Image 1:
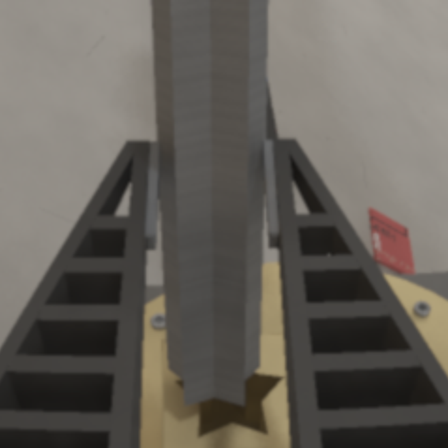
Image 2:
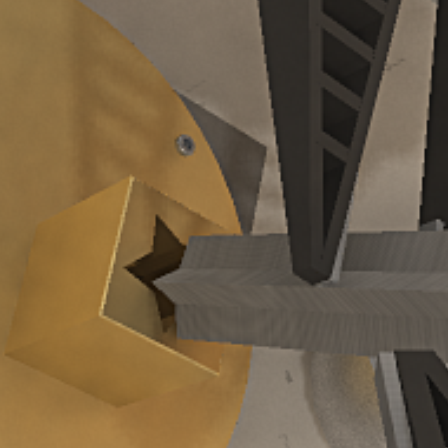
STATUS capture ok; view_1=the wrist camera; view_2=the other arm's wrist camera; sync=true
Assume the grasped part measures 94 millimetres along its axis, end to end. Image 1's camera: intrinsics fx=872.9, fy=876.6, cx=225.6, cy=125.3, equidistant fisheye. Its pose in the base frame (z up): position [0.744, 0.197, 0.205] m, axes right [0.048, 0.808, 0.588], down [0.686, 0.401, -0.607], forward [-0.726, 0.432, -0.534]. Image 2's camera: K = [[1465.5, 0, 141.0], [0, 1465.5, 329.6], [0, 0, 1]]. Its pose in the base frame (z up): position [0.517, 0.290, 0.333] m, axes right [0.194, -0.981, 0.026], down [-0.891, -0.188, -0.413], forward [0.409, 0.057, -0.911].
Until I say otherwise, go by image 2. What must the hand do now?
Swing the grasped part's rear end 12.4° toward the top of the picture and 12.0° away from the viewer, pivoting on its leading end. Shift the grasped part 4 mm toward the top of the picture and 1 mm toward the viewer. Then guide it straight in.
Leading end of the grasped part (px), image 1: [214, 378]
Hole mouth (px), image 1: [230, 394]
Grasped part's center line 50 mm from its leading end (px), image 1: [211, 181]
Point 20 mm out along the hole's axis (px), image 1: [231, 347]
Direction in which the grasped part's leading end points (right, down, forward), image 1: [0.00, 0.90, 0.44]
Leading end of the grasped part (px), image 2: [197, 289]
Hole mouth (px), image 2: [176, 275]
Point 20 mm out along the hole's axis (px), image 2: [240, 248]
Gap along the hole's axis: 3 mm
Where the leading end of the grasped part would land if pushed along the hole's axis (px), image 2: [187, 293]
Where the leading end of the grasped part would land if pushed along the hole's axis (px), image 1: [214, 386]
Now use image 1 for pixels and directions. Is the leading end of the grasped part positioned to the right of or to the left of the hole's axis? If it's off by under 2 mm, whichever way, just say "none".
Left
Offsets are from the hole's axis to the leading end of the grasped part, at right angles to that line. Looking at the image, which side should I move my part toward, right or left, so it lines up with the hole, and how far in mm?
Right, 4 mm
